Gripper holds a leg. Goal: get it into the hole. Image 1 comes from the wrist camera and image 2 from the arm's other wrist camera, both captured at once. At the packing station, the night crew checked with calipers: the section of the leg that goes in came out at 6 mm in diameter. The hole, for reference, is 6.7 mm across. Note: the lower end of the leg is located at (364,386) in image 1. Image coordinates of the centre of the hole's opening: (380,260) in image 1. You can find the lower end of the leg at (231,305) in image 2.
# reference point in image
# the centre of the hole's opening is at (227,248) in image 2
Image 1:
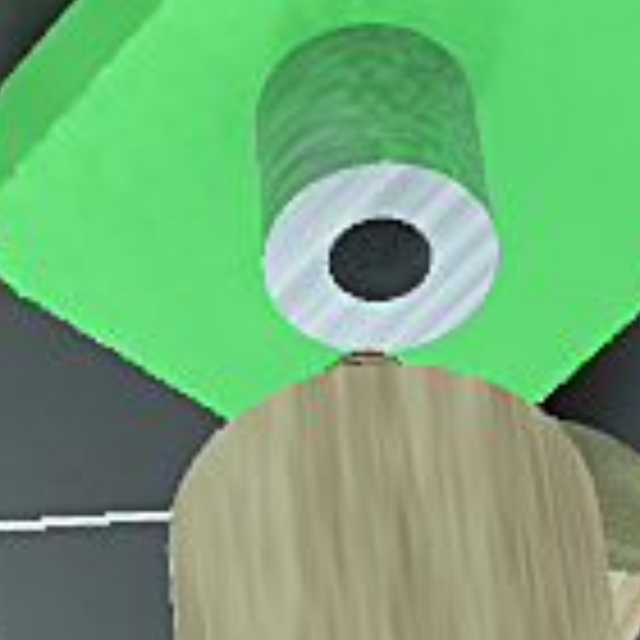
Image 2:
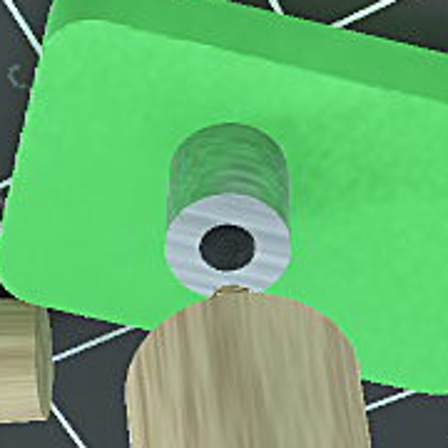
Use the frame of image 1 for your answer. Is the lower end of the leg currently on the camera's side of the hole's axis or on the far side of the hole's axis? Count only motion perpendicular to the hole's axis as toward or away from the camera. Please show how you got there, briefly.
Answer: Image 1: leading end at (364,386), hole at (380,260)
Image 2: leading end at (231,305), hole at (227,248)
Let g be the gap along the axis, d the offset away from image 1's camera, and s the offset to the right in image 1
s ≈ -1.8 mm
In image 1 it looks 7.4 mm out along the axis: 0.6 g + 0.8 d + 0.01 s = 7.4
In image 2 it looks 0.5 mm across the axis (right is positive): -0.87 d + 0.5 s = 0.5
Solving: g = 14.5 mm, d = -1.6 mm
So: Camera's side

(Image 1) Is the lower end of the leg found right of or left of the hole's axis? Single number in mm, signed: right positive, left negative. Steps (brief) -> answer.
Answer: Leading end at (364,386), hole at (380,260)
Gap along the axis ≈ 14.7 mm
Pushed straight in, it lands at (350,243)
Its miss has a component of 27.9 px left
Scale that way ≈ 15.71 px/mm
Offset = 27.9 / 15.71 = 1.8 mm
So: -1.8

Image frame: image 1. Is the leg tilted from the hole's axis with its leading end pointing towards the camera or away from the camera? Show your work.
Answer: Leading end at (364,386)
20 mm back along its center line: (388,592)
If it were straight, that would be at (386,614)
The difference has a component of 21.0 px towards the camera
At about 13.27 px/mm, that's 21.0 / 13.27 = 1.6 mm
Its tail end leans asin(1.6 / 20) = 5° that way, so its leading end points away from the camera
So: Away

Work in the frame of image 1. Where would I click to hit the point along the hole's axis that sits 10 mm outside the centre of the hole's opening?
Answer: (390,356)

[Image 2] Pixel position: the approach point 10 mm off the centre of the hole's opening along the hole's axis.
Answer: (227,297)

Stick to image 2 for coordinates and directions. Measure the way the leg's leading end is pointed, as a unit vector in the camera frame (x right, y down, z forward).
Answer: [0.02, -0.61, 0.80]

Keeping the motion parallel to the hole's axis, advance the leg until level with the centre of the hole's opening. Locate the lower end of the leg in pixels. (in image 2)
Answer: (231,231)

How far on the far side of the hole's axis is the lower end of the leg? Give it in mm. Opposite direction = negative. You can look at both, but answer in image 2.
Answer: -2.3

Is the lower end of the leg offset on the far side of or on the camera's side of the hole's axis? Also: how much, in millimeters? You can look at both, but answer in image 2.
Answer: Camera's side, 2.3 mm

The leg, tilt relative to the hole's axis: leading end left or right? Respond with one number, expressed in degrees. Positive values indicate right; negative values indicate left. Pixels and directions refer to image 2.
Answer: -4

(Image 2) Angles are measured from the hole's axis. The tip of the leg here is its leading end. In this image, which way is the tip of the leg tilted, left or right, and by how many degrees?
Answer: Left, 4 degrees
